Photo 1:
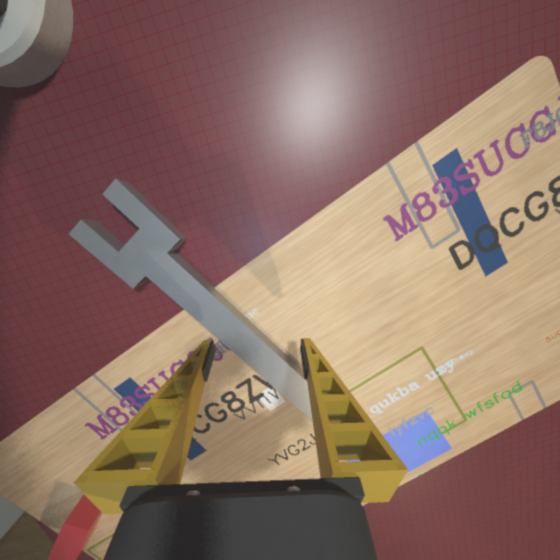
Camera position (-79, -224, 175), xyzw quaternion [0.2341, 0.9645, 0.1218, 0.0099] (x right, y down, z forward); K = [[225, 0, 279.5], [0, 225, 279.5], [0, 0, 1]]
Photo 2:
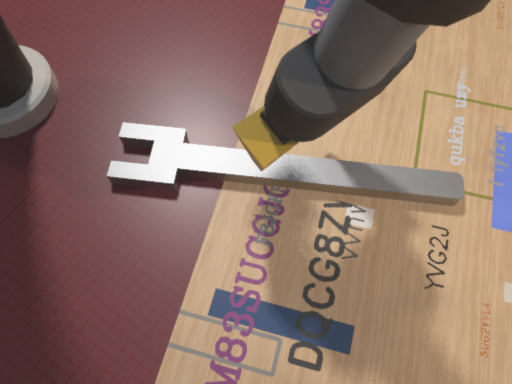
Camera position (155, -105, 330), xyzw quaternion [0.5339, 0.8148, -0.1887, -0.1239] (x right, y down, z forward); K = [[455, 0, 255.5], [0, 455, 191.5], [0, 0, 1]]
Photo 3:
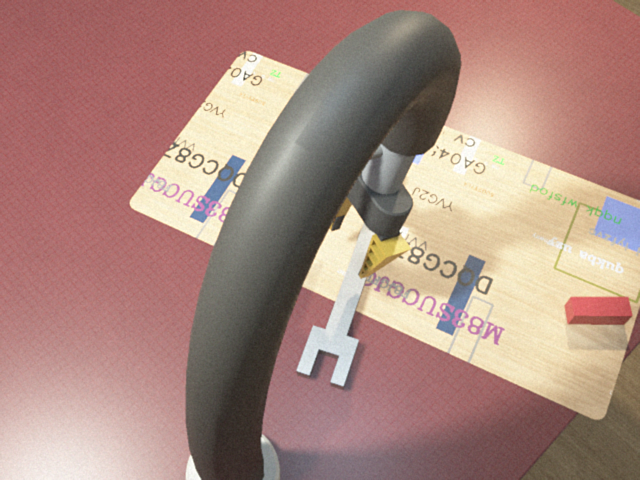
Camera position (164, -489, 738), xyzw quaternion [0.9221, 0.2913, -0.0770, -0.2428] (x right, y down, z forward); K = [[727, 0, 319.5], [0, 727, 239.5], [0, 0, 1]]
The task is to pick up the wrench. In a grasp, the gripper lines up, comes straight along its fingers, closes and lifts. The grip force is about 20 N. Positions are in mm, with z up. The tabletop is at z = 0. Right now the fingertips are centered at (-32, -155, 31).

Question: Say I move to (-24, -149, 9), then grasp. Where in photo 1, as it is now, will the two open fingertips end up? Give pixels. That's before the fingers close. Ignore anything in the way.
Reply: (216, 341) and (291, 340)

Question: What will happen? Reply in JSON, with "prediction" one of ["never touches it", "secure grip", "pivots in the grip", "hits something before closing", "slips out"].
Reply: {"prediction": "slips out"}

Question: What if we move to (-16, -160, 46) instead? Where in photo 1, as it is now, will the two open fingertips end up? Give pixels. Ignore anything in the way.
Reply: (183, 362) and (277, 360)

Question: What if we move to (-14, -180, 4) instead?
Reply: (187, 312) and (263, 311)
